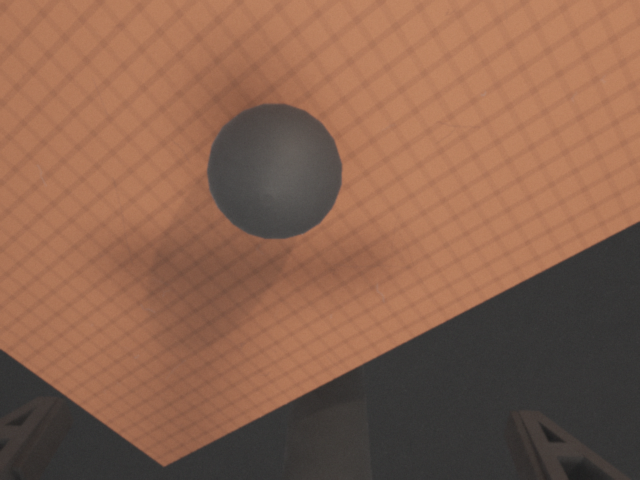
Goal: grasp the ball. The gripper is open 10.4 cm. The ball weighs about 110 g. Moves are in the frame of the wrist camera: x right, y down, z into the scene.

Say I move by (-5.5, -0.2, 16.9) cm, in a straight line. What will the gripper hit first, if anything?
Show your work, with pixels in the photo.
Path of the gripper's tip: (285, 415) to (216, 305)
Height above the table: 18.8 cm to 4.0 cm
Nothing is in the way.
Answer: Nothing
